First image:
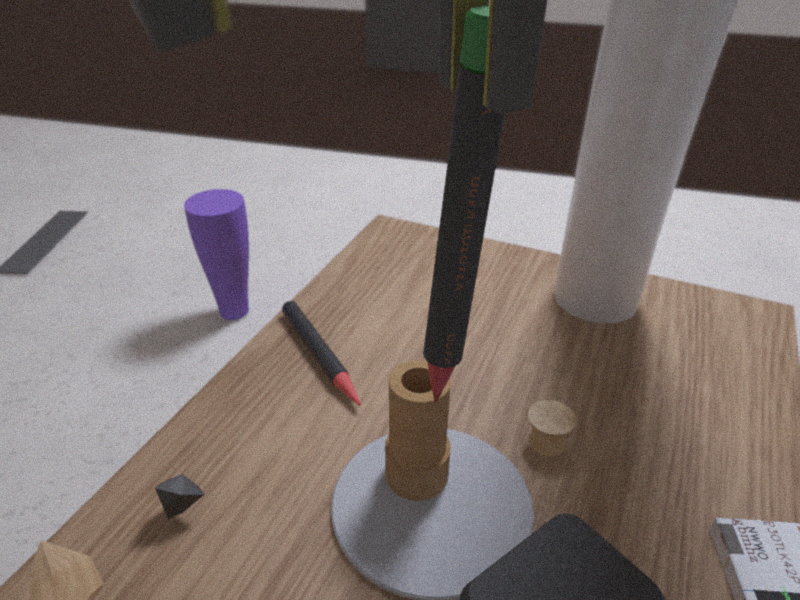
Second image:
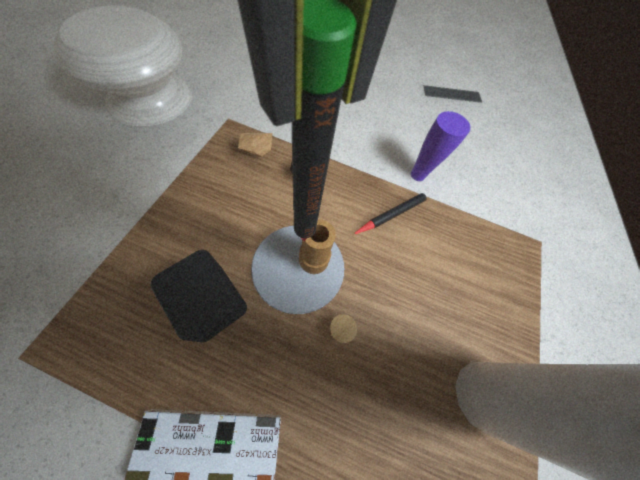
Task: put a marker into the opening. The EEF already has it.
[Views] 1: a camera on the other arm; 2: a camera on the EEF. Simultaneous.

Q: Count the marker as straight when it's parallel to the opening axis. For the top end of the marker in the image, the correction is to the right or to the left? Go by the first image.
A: left
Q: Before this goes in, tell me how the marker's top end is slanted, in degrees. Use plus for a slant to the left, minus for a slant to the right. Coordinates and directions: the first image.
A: -4.1°
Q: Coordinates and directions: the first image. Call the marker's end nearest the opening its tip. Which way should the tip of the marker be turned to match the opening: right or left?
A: Right
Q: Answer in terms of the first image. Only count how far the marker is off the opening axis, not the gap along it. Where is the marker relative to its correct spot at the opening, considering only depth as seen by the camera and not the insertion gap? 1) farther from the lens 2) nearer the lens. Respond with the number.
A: 2
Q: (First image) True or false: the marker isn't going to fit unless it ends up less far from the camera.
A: False
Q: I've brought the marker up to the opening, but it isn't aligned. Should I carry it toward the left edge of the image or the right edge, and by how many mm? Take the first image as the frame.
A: The left edge, 6.9 mm
